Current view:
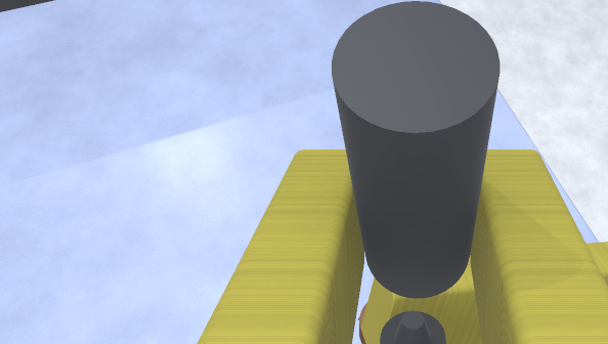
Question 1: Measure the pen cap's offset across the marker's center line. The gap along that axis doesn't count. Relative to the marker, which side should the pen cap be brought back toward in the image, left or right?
Left
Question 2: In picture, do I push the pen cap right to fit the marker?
No
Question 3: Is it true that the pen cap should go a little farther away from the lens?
No
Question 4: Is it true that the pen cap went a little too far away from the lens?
Yes
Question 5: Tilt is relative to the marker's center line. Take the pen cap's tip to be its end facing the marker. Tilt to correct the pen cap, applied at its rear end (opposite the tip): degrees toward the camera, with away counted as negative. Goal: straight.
-21°
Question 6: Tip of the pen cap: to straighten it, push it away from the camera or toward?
Toward
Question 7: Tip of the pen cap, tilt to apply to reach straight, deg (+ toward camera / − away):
21°
